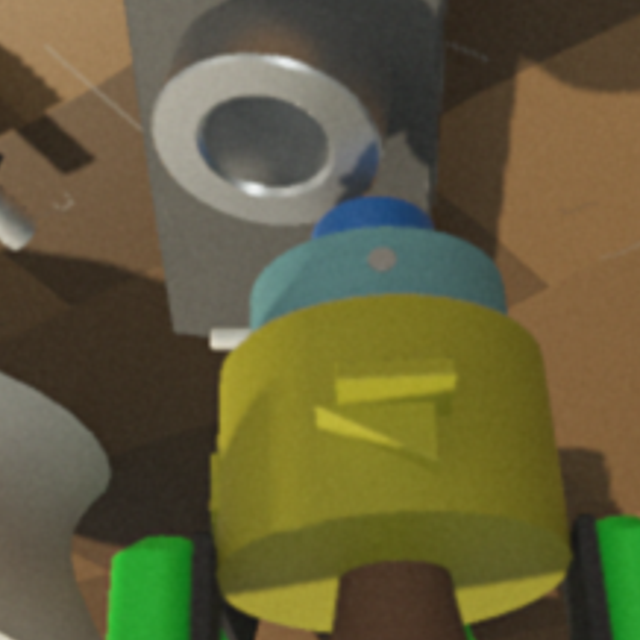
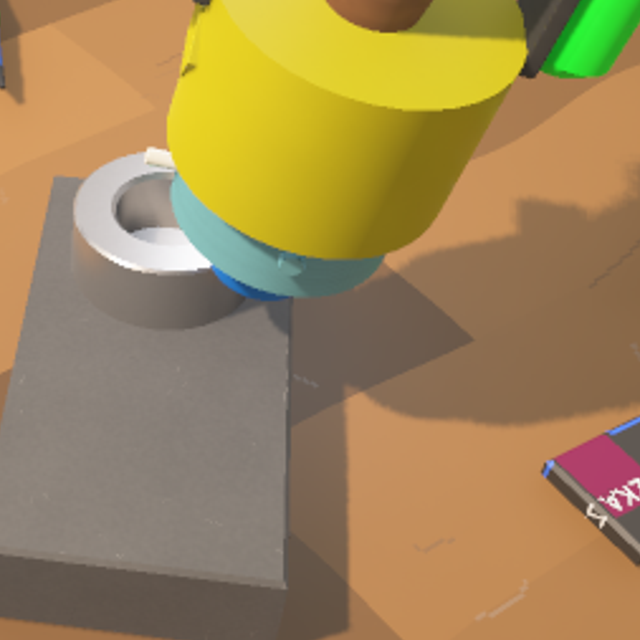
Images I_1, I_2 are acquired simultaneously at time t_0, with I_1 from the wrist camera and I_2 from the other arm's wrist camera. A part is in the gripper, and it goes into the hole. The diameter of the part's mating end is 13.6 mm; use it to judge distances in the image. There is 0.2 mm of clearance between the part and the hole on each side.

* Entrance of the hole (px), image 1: x=264, y=147
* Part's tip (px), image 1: x=373, y=232
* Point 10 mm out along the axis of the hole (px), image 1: x=247, y=215
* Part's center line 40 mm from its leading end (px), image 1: x=394, y=570
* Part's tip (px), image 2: x=258, y=261
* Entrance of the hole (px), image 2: x=168, y=207
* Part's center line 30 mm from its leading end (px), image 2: x=336, y=80
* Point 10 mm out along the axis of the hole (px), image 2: x=174, y=147
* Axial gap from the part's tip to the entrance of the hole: 1.4 mm
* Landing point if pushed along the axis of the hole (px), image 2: x=257, y=269
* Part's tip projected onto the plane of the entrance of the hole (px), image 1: x=374, y=223

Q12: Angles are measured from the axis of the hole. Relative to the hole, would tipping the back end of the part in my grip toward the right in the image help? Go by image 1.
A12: No

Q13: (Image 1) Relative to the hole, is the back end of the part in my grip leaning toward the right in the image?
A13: Yes

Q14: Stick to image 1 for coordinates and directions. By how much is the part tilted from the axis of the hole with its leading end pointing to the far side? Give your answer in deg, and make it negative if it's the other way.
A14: -4

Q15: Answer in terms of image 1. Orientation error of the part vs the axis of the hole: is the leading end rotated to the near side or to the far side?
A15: Near side

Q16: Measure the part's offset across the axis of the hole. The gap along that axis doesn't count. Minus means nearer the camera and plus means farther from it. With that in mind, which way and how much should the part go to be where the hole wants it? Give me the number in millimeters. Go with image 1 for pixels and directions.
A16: -8.4 mm

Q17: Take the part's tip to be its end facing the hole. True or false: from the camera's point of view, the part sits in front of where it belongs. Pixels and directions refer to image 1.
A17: False

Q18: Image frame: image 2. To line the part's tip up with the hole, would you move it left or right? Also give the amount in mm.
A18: Left, 12.3 mm

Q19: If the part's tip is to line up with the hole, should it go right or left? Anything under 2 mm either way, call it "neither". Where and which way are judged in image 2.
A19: Left
